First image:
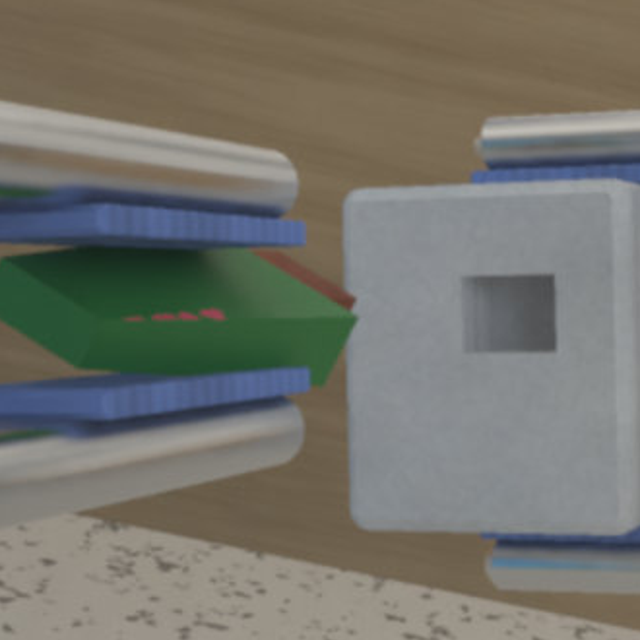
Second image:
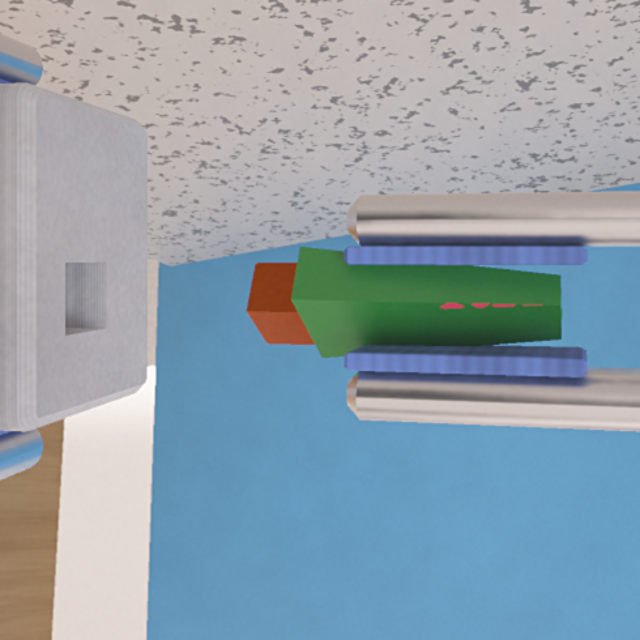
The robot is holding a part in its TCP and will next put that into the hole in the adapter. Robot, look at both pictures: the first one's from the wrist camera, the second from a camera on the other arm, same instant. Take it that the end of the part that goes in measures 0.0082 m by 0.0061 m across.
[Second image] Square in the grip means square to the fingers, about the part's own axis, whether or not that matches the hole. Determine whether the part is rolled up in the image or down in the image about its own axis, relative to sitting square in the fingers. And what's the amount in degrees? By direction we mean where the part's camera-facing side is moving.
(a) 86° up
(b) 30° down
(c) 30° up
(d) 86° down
c

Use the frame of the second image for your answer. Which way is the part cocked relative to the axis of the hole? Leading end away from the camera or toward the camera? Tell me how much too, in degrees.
away, 2°

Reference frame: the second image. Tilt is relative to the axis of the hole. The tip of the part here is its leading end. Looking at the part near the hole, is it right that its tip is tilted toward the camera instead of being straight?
No

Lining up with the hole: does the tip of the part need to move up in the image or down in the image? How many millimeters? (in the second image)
up, 0.6 mm

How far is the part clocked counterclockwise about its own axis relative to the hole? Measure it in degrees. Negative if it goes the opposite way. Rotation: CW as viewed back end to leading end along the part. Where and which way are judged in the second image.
-30

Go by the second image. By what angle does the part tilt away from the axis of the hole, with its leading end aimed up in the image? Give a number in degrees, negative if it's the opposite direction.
0

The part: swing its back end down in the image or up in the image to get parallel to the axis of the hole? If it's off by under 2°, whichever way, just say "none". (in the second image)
none

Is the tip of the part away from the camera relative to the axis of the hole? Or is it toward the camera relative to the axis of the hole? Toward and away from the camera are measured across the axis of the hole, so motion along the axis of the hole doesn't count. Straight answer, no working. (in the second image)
away
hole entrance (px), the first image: (508, 314)
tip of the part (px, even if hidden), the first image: (304, 306)
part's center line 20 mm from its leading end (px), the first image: (164, 309)
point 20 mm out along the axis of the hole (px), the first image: (408, 319)
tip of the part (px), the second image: (260, 303)
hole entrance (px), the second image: (86, 297)
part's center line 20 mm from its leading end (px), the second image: (436, 306)
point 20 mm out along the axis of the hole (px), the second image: (272, 298)
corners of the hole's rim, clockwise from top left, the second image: (65, 262), (106, 261), (106, 328), (65, 335)
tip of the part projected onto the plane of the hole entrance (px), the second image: (133, 302)
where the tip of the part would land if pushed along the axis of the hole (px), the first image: (390, 303)

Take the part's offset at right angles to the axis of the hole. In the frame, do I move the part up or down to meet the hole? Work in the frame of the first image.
down

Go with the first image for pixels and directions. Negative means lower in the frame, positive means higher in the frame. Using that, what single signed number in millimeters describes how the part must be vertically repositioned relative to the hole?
-1.4 mm
